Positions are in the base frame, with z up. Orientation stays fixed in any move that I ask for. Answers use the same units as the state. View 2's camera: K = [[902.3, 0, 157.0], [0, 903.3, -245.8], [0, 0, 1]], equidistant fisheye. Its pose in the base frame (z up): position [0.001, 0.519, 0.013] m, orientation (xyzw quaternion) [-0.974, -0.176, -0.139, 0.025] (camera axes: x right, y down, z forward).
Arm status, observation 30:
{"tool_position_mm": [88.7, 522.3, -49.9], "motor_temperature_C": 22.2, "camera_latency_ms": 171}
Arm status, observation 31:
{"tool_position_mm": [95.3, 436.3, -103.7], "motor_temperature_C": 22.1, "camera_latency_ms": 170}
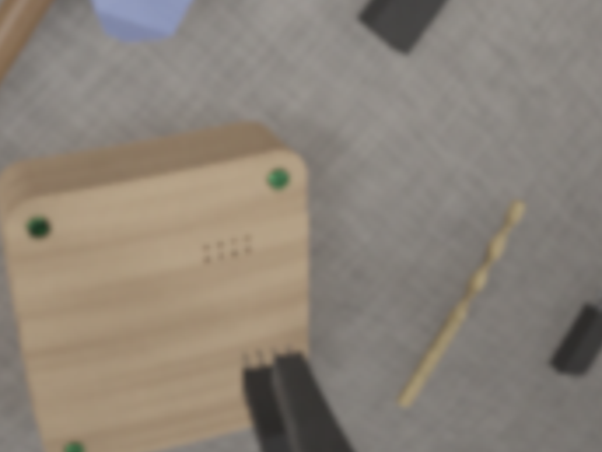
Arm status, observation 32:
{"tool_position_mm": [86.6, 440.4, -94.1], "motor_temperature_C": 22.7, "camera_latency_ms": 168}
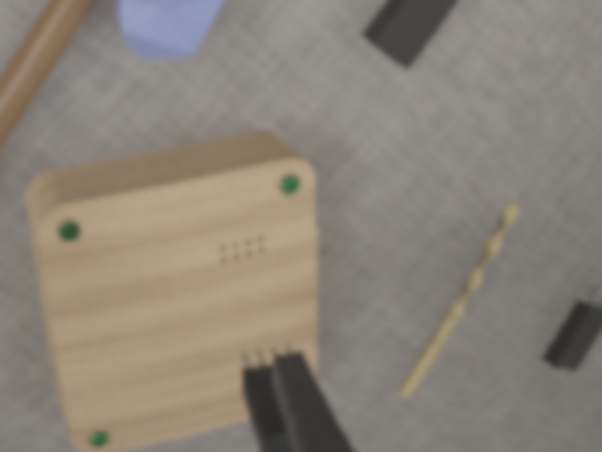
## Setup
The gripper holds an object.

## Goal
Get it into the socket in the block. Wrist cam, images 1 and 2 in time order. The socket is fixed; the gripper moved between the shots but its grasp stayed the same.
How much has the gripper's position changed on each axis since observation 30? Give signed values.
[-2.1, -81.9, -44.2]

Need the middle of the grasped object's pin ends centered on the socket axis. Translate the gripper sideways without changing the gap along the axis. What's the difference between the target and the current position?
[-1.0, 11.2, 0.0]

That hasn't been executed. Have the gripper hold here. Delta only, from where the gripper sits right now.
[0.0, 0.0, 0.0]
